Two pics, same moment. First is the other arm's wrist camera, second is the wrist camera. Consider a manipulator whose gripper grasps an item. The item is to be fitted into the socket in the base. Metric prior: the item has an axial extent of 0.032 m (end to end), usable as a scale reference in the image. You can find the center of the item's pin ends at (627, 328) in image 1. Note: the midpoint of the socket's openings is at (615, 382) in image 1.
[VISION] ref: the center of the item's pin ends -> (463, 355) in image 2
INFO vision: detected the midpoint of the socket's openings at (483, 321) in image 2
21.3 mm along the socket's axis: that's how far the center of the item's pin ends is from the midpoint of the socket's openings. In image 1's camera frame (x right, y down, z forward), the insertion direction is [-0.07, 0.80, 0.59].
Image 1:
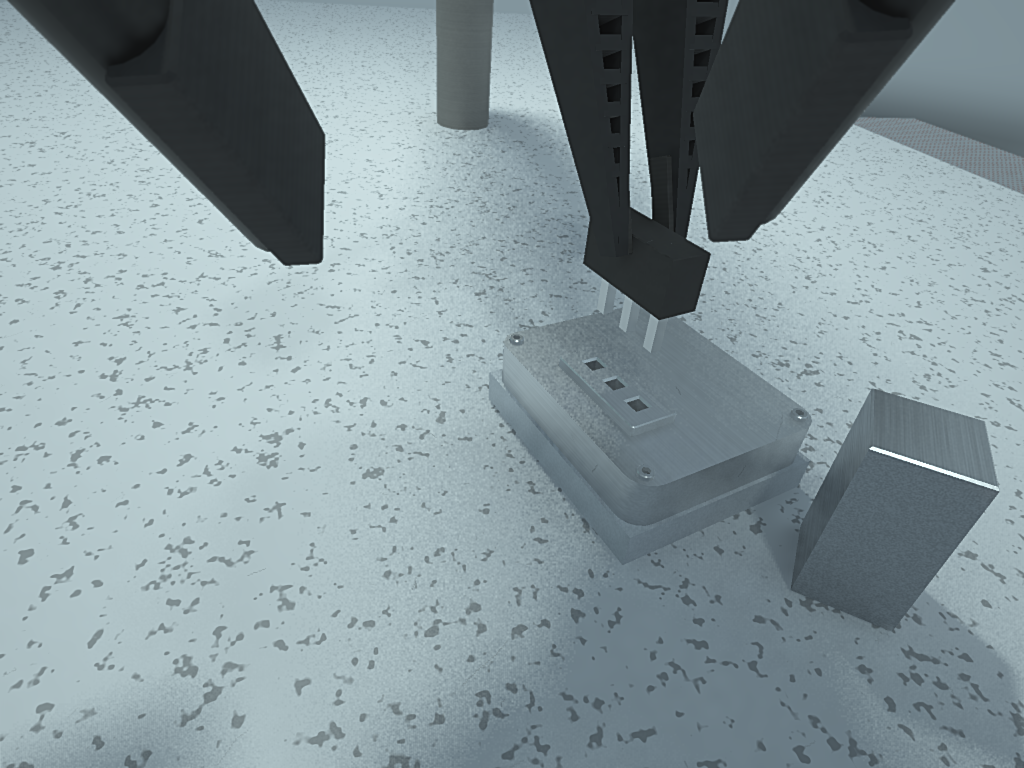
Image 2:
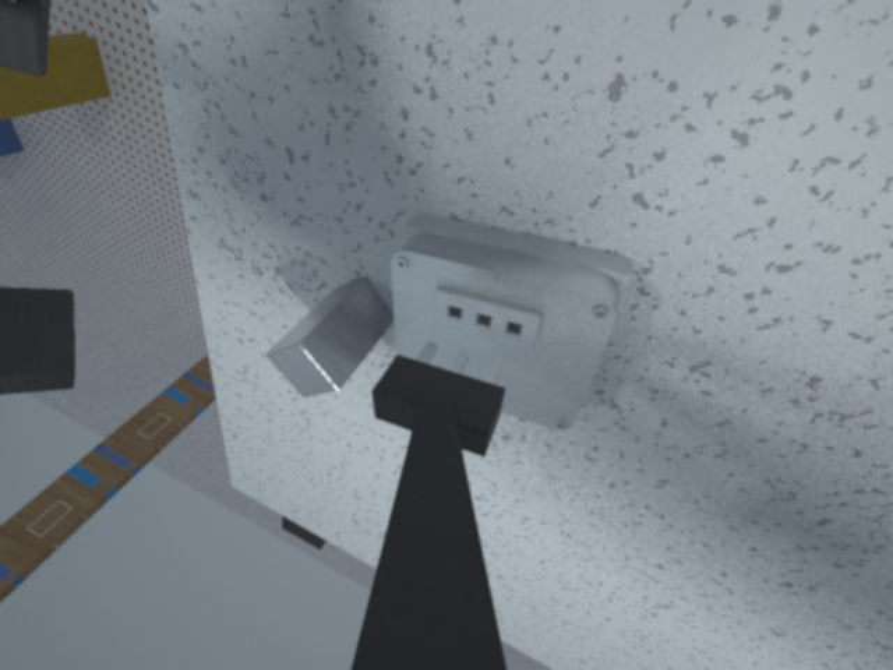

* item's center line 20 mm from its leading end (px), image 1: (639, 269)
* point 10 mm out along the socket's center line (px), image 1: (620, 357)
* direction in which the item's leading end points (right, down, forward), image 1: [-0.07, 0.80, 0.59]
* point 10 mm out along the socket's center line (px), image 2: (475, 336)
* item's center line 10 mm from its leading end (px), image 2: (453, 374)
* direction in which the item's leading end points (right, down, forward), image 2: [0.37, -0.61, 0.70]
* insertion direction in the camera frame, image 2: [0.37, -0.61, 0.71]
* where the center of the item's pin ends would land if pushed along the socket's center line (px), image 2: (482, 320)
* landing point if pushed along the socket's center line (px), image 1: (615, 383)

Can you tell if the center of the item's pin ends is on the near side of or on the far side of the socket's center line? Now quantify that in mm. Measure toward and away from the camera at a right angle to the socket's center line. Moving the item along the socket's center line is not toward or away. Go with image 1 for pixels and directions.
0.6 mm to the near side

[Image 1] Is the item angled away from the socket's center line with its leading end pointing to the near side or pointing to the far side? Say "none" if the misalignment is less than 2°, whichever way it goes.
none

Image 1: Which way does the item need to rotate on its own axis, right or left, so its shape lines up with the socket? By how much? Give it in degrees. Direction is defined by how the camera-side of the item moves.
0°
